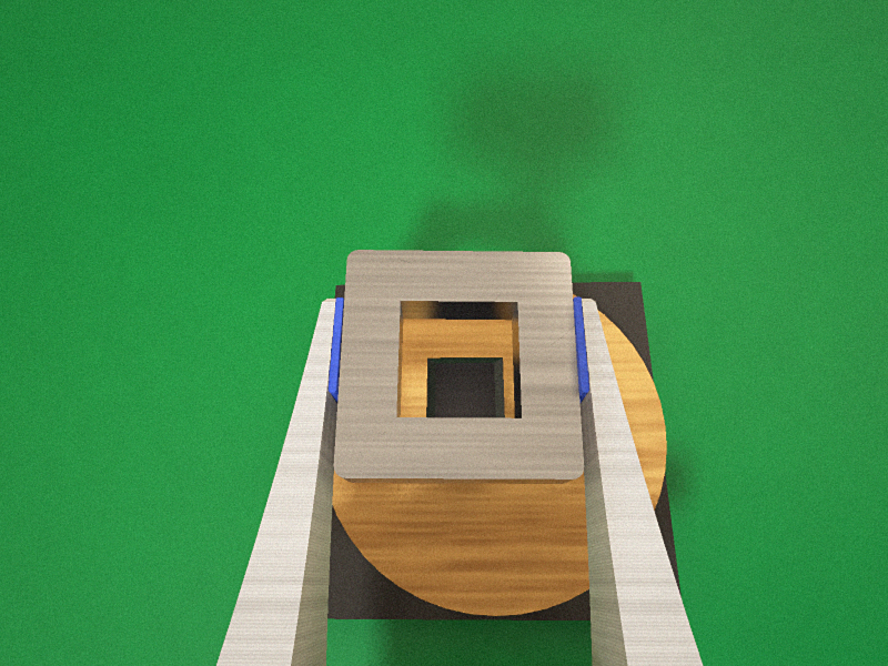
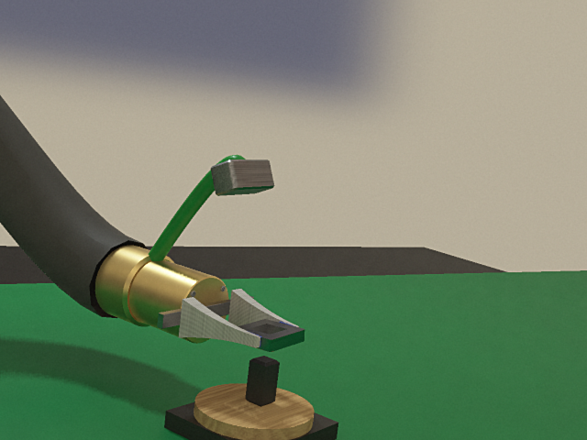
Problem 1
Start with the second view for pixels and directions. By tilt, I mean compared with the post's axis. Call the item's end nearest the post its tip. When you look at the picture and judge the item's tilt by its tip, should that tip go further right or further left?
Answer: The tip should go further left.

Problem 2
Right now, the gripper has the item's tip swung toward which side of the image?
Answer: Right

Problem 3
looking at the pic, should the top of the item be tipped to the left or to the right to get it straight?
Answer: right

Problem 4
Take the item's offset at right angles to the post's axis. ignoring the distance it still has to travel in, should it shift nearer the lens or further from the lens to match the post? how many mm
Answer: nearer the lens, 1.3 mm
